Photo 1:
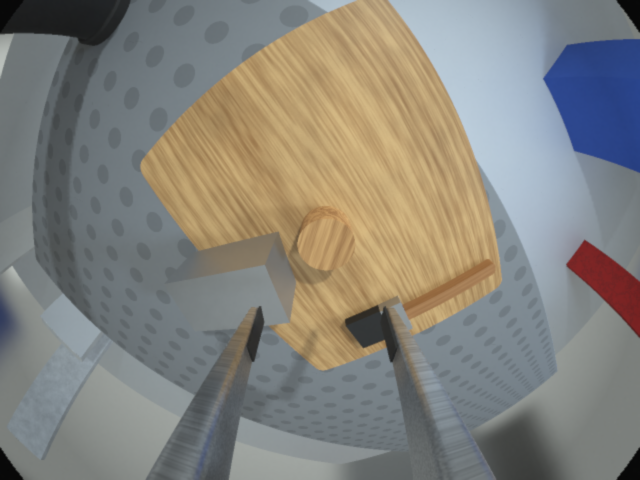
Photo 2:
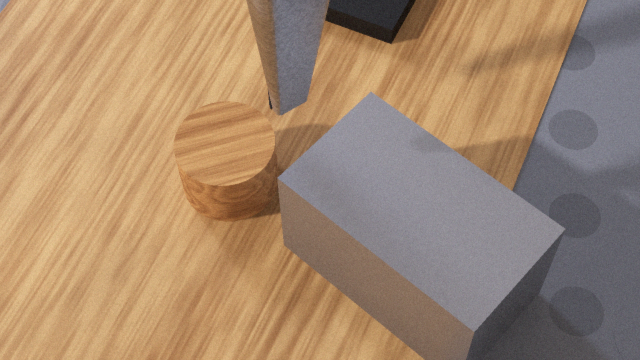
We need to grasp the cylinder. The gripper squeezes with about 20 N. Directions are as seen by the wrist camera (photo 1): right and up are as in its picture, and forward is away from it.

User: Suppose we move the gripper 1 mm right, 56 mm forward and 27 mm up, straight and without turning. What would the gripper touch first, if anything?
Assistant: The solid steel block

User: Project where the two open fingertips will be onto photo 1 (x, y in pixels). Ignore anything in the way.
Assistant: (278, 262) and (366, 263)

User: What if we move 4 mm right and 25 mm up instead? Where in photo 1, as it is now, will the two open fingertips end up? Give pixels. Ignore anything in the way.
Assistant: (268, 274) and (389, 274)

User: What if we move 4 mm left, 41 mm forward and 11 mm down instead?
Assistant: (270, 311) and (363, 312)
